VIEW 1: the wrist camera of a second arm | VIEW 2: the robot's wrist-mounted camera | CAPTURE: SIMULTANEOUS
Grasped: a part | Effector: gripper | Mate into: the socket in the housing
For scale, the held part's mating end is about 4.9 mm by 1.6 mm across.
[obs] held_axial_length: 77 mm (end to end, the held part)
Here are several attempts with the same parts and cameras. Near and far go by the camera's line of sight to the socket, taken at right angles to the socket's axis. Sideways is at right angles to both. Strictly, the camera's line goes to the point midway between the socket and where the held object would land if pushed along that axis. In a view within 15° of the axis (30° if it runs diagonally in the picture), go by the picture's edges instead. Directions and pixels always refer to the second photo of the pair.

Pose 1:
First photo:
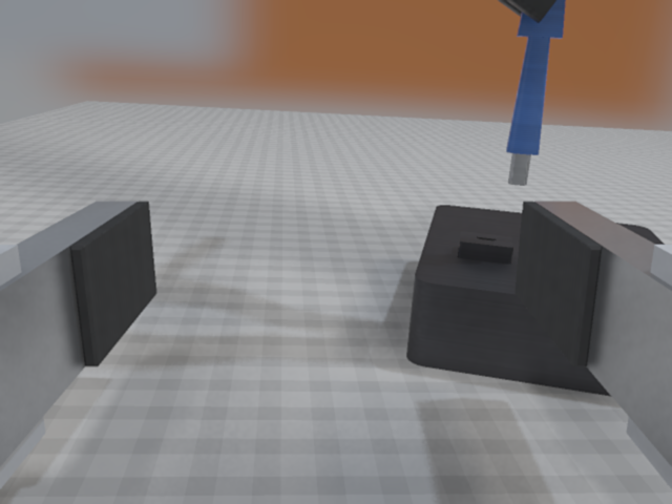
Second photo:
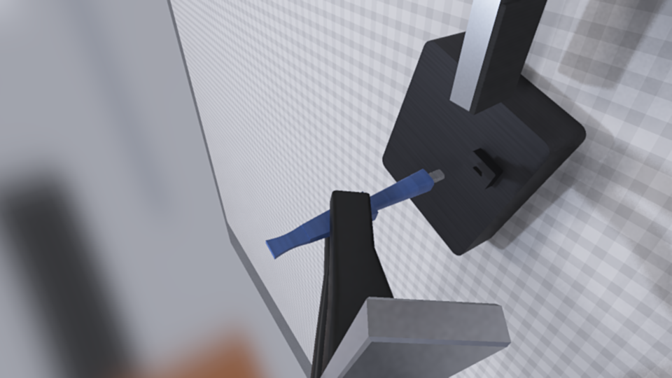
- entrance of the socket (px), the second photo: (478, 170)
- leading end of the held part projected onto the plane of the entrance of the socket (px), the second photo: (468, 161)

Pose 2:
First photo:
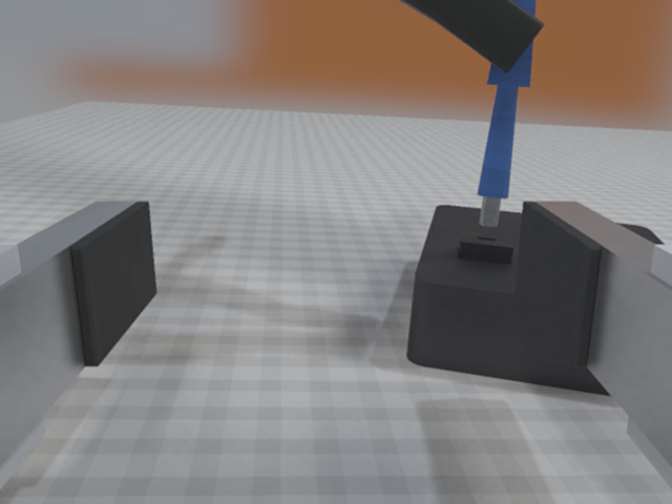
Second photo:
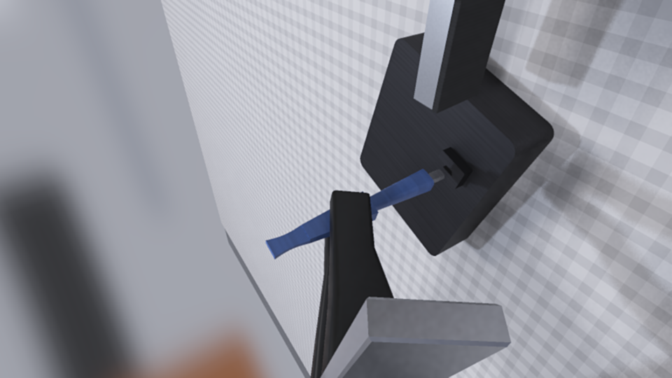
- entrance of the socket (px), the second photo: (448, 170)
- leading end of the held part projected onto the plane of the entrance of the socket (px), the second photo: (448, 170)

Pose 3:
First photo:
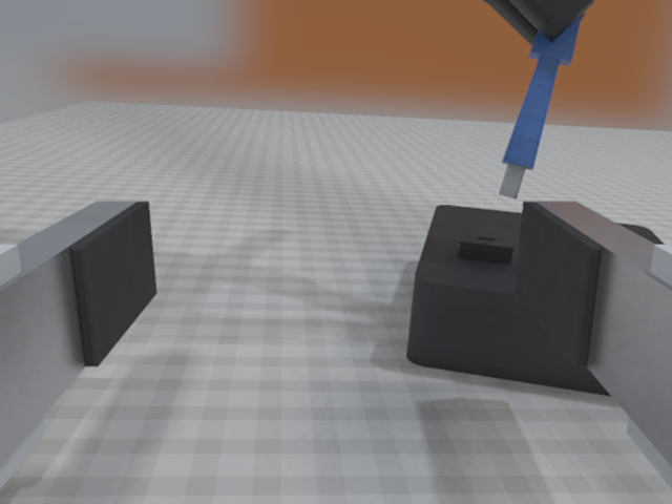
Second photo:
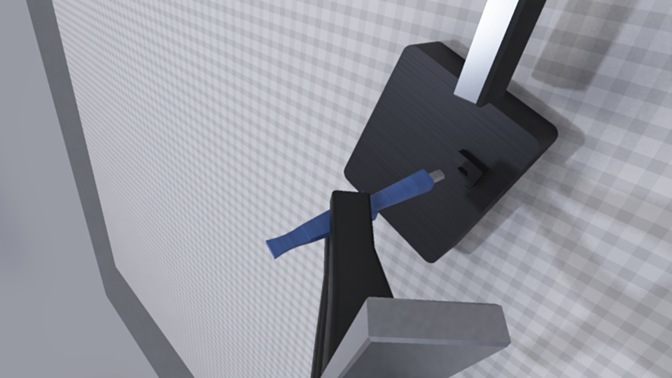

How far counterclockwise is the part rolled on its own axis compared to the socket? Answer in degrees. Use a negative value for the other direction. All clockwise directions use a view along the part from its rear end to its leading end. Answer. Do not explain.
0
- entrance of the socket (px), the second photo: (463, 170)
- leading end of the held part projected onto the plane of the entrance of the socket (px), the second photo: (456, 164)

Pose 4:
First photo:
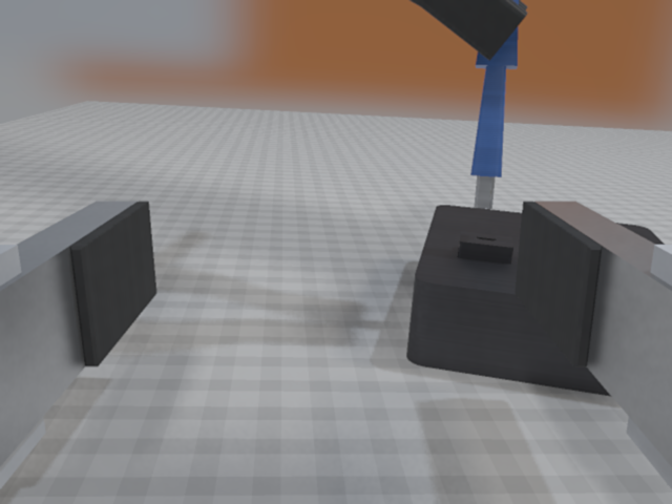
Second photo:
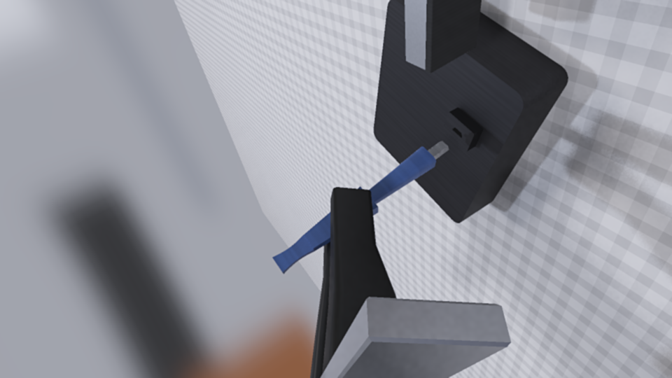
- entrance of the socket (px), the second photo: (457, 132)
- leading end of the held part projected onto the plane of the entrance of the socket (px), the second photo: (461, 135)
